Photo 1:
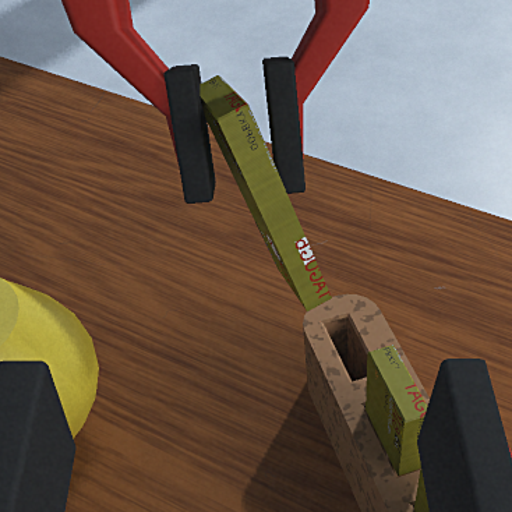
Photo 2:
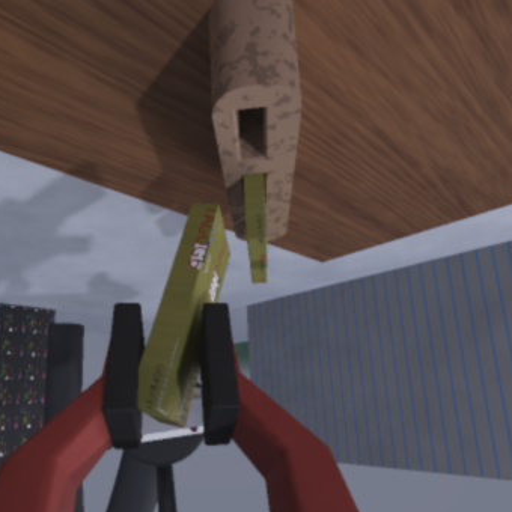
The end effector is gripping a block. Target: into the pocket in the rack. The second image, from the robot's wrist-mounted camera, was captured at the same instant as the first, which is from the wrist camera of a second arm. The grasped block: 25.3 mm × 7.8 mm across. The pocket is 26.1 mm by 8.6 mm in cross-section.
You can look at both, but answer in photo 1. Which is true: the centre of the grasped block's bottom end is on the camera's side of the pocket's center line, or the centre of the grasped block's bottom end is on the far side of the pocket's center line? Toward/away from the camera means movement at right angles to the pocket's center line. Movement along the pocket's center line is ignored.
Camera's side
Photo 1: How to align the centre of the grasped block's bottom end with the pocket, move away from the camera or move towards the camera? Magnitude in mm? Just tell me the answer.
3 mm away
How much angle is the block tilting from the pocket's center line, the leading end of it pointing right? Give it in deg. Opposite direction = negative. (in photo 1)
17
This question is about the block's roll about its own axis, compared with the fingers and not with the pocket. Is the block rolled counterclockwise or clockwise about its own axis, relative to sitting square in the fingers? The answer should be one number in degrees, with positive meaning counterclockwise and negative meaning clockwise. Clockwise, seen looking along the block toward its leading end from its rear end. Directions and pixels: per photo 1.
16
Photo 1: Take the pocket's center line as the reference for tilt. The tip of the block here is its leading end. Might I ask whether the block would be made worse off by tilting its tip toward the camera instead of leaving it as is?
Yes
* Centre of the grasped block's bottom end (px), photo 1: [304, 284]
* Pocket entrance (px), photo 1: [349, 346]
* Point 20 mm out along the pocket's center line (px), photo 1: [349, 304]
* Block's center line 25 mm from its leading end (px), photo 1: [272, 213]
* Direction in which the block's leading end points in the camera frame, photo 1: [0.32, 0.67, 0.67]
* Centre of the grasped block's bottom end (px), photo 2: [213, 228]
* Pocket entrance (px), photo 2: [251, 137]
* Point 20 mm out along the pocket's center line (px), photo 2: [254, 192]
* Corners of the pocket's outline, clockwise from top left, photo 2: [235, 111], [264, 108], [264, 158], [240, 160]
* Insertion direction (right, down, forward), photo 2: [-0.03, -0.98, 0.22]
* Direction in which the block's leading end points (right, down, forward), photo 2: [0.23, -0.89, 0.39]
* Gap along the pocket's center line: 32 mm
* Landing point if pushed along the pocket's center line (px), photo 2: [210, 137]
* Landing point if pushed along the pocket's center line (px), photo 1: [309, 353]
